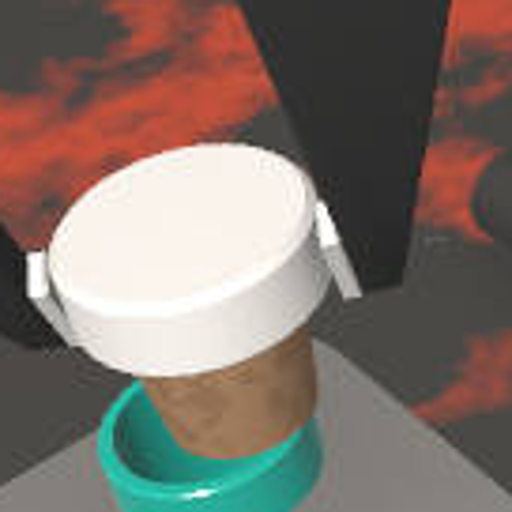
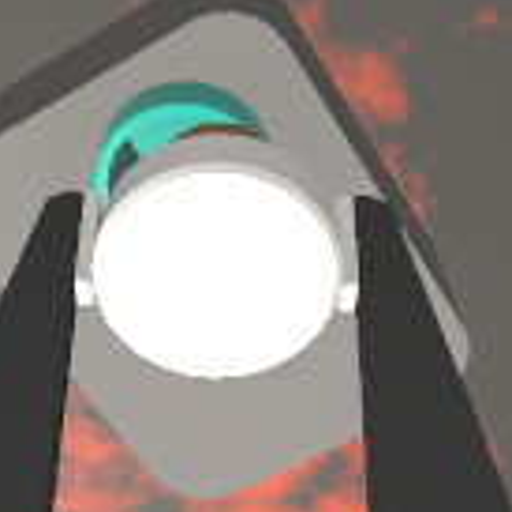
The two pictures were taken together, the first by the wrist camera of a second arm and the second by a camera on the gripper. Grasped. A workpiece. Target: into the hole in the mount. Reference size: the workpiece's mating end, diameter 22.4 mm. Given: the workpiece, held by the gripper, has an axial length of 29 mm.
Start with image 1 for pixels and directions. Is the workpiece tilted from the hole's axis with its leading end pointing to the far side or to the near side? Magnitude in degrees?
0°
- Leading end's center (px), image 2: (219,181)

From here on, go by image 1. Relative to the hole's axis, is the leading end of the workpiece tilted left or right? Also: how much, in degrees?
0°
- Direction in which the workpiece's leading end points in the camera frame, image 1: [0.17, 0.72, 0.68]
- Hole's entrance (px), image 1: (201,418)
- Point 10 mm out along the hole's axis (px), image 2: (180,217)

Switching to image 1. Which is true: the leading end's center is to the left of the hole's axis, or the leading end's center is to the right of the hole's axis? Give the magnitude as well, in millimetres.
5.3 mm right
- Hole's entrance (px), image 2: (183,186)
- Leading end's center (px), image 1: (243,404)
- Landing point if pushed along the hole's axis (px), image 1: (243,405)
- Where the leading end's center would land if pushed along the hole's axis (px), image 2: (219,181)
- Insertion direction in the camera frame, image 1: [0.17, 0.72, 0.68]
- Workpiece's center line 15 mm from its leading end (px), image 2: (218,228)
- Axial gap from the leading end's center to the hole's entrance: 0.2 mm
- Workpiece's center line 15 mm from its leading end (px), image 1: (211,312)
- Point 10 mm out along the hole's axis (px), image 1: (179,358)
